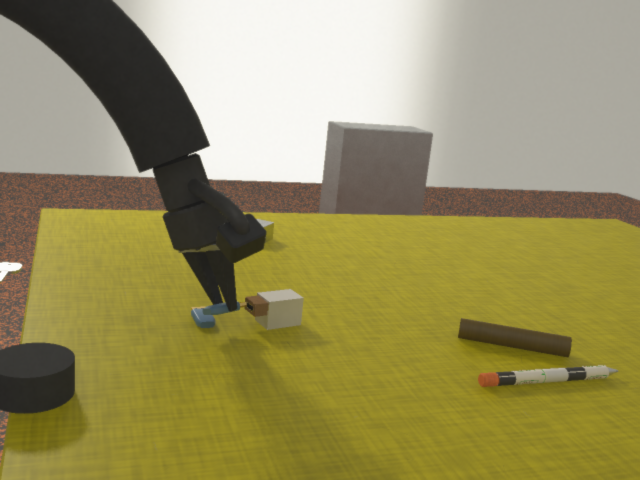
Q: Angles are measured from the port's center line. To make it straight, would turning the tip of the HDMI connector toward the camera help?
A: Yes

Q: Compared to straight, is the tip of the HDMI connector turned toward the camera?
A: No

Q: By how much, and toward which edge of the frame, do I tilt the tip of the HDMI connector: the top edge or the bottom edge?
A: 4° toward the bottom edge

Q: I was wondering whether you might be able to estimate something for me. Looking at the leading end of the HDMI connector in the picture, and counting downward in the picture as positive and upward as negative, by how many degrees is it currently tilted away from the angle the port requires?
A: -4°

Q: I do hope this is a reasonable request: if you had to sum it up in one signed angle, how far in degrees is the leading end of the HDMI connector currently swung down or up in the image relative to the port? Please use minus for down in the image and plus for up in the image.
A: +4°

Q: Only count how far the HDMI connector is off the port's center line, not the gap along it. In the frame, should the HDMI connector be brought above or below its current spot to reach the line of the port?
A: Below
